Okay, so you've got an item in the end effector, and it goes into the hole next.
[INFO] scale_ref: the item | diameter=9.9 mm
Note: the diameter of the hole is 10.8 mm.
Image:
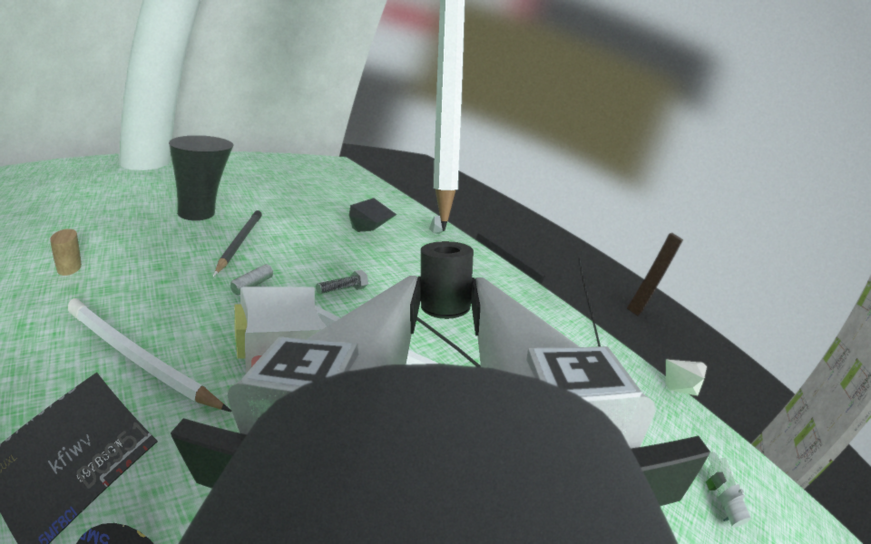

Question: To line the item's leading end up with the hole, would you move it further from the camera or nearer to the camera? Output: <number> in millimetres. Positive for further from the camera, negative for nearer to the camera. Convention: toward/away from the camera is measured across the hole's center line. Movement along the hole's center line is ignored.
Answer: -4.9
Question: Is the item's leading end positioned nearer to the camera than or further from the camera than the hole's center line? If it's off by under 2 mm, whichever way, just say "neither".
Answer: further
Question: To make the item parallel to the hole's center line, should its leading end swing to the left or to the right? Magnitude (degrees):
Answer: 1.3° right
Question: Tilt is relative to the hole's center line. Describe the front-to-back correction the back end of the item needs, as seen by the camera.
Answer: Leaning toward the camera
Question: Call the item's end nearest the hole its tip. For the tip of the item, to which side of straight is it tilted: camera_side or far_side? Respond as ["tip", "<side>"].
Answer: ["tip", "camera_side"]
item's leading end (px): (443, 230)
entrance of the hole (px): (447, 248)
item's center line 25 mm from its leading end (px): (446, 171)
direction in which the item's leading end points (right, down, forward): [-0.03, 0.94, 0.34]
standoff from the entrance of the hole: 6.2 mm
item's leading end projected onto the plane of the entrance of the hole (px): (443, 245)
